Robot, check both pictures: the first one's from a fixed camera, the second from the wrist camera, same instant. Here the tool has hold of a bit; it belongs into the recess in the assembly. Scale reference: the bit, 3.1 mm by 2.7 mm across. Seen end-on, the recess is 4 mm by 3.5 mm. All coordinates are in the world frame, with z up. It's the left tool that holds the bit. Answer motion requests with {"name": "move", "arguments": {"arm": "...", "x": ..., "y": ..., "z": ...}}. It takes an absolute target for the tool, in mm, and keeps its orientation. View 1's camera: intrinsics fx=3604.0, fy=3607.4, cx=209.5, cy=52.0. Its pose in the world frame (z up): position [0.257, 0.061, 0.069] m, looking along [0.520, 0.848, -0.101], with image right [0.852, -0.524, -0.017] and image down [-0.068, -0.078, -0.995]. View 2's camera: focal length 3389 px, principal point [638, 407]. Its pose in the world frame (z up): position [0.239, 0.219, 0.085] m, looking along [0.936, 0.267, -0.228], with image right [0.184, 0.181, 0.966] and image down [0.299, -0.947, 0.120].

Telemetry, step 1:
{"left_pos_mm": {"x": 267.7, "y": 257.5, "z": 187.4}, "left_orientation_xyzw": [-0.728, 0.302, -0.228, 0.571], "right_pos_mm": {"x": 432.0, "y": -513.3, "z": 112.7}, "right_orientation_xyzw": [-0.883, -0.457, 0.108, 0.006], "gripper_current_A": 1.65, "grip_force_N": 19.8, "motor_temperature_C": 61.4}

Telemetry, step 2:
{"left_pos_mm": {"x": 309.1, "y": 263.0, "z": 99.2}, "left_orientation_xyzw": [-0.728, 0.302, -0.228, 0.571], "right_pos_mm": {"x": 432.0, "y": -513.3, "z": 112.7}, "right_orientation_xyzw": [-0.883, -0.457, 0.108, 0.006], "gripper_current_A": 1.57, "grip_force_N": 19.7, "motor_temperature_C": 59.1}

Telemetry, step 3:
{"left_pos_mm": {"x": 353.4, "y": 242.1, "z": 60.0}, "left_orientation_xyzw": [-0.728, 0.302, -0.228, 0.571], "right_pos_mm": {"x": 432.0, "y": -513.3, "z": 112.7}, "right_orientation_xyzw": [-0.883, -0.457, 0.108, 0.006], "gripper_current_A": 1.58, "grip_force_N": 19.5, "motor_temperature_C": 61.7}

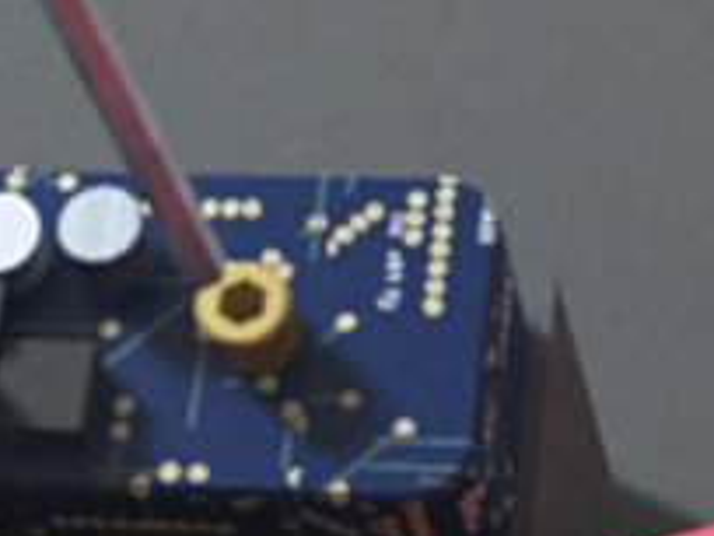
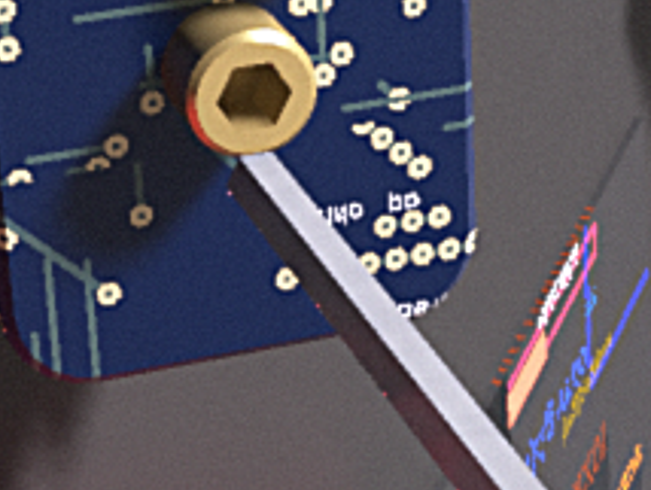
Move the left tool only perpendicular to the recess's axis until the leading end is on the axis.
{"name": "move", "arguments": {"arm": "left", "x": 354.9, "y": 243.4, "z": 62.4}}
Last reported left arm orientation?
[-0.728, 0.302, -0.228, 0.571]
